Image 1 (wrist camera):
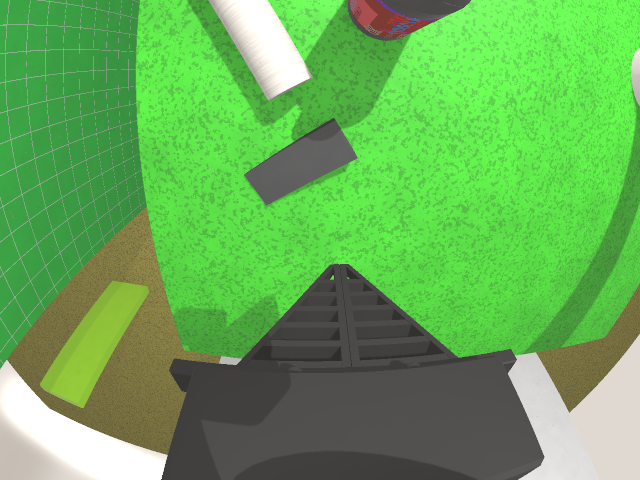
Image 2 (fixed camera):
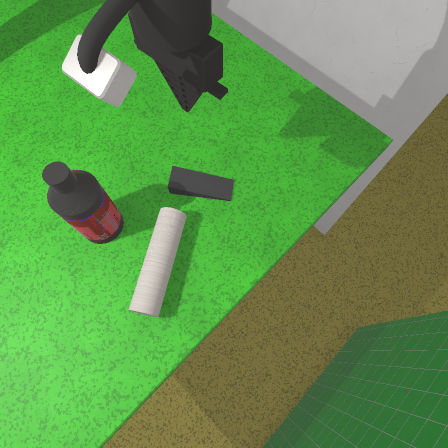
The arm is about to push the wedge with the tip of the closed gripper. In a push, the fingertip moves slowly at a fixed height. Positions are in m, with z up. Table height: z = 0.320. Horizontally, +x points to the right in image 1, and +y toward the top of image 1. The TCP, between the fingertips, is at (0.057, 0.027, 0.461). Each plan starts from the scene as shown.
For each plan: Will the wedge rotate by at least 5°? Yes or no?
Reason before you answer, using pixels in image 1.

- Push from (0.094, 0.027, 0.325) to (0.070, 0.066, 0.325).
Center of mass: (309, 157)
Path: (369, 179) to (344, 136)
Looking along the push, its line passes 0.035 m right of the center of mass.
Pushing on the right turns it counterclockwise.
Answer: Yes

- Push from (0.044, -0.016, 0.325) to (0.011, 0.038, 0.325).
Center of mass: (309, 157)
Path: (314, 222) to (276, 168)
Looking along the push, its line passes 0.031 m left of the center of mass.
Pushing on the left turns it clockwise.
Answer: Yes

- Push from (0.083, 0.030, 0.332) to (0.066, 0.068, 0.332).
Center of mass: (309, 157)
Path: (359, 179) to (341, 136)
Looking along the push, its line passes 0.032 m right of the center of mass.
Pushing on the right turns it counterclockwise.
Answer: Yes

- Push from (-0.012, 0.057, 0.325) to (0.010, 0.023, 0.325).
Center of mass: (309, 157)
Path: (250, 148) to (277, 184)
Looking along the push, its line passes 0.039 m right of the center of mass.
Pushing on the right turns it counterclockwise.
Answer: Yes

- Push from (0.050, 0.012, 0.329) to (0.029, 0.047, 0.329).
Center of mass: (309, 157)
Path: (321, 196) to (296, 159)
Looking along the push, its line passes 0.010 m left of the center of mass.
Pushing on the left turns it clockwise.
Answer: Yes
